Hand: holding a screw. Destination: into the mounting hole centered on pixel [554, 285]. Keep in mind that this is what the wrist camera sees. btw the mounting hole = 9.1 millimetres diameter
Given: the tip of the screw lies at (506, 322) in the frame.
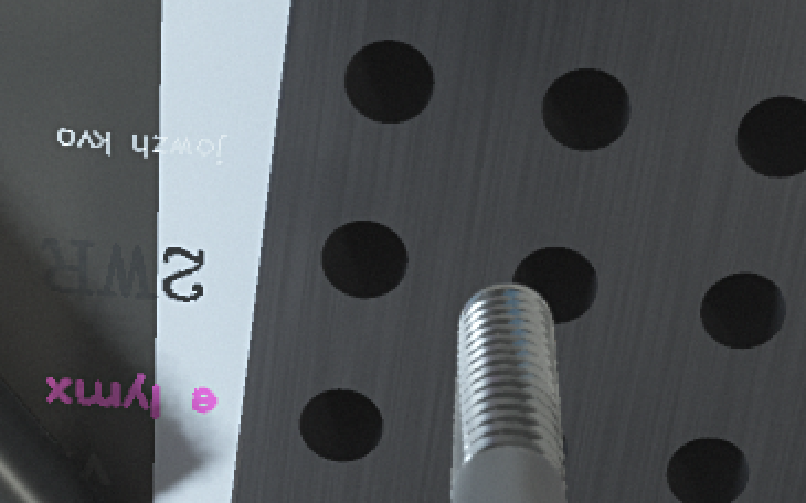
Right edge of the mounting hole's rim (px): (598, 284)
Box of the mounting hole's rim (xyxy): [511, 246, 598, 324]
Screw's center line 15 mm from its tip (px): (507, 448)
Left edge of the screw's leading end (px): (460, 323)
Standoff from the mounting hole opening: 23.2 mm
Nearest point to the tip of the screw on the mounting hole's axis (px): (563, 441)
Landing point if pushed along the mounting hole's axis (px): (507, 185)
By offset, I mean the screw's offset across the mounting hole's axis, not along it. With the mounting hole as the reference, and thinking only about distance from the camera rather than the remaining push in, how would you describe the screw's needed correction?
Further from the camera
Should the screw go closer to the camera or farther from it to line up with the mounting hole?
Farther
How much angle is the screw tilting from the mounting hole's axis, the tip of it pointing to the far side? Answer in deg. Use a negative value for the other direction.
0
